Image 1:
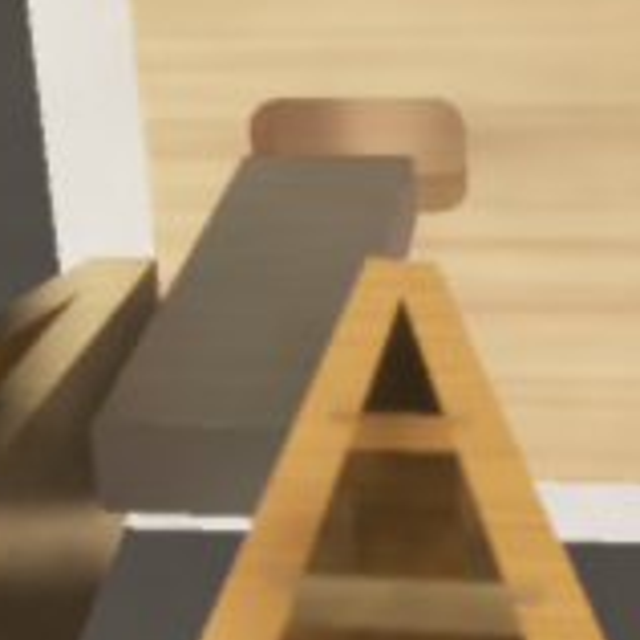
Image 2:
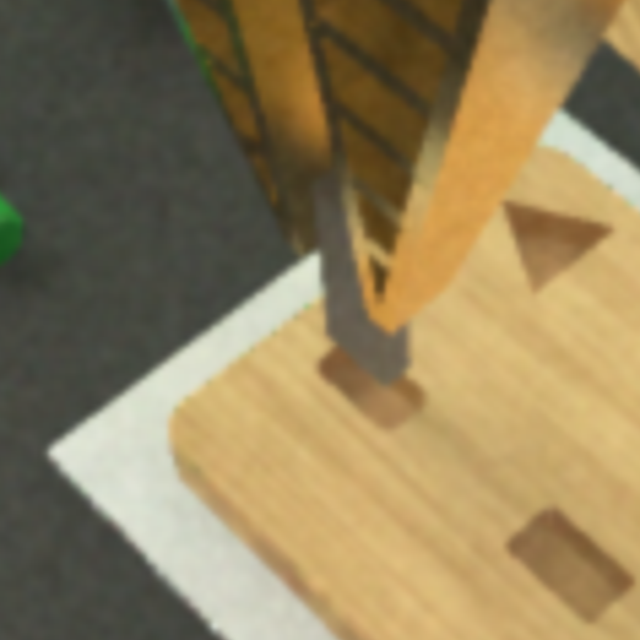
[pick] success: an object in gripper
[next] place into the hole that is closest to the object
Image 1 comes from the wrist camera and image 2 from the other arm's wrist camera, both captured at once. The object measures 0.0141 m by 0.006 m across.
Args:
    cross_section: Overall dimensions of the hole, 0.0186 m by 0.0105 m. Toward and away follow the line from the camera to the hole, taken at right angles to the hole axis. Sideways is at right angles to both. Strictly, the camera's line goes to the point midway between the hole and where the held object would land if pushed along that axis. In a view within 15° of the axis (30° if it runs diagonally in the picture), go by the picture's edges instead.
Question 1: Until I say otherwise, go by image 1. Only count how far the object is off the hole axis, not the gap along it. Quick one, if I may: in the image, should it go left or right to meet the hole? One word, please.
right
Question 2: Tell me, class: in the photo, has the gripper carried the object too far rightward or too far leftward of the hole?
It has carried it too far leftward.
